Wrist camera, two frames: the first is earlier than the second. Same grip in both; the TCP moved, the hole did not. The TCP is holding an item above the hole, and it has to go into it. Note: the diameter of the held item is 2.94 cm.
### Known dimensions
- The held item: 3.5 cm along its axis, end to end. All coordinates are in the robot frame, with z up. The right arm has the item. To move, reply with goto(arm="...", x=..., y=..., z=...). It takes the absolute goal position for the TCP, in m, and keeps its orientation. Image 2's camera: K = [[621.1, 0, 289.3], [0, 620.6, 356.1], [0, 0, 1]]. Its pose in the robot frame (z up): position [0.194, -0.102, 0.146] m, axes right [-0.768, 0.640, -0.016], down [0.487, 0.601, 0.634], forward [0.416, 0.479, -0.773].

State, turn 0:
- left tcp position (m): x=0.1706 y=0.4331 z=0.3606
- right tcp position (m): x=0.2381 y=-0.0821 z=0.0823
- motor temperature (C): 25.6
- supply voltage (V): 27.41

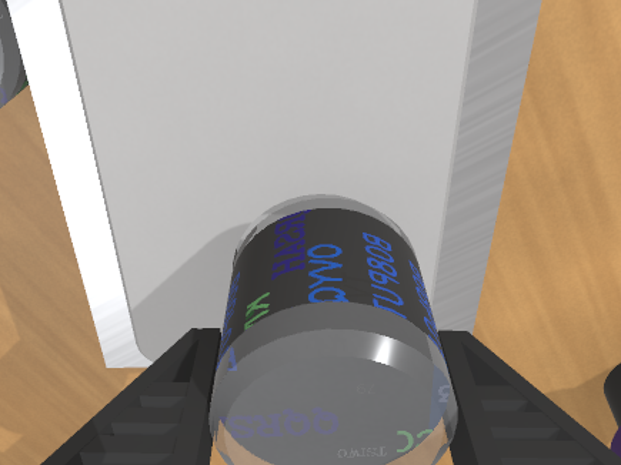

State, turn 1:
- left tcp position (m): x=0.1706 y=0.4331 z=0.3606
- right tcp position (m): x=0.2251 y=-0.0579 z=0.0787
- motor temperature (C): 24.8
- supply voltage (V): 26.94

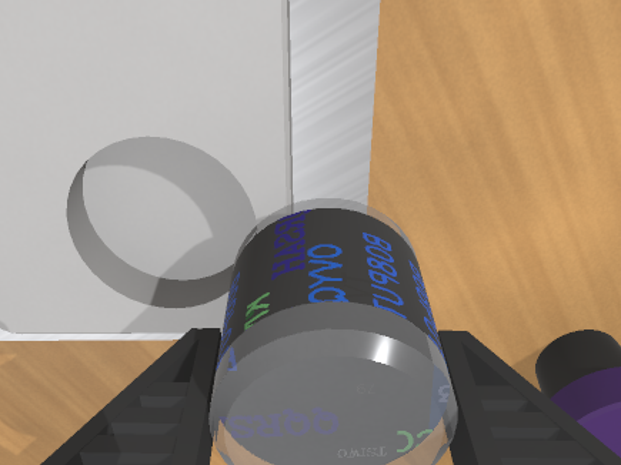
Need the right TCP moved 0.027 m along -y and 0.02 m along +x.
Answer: goto(arm="right", x=0.2451, y=-0.0849, z=0.0787)
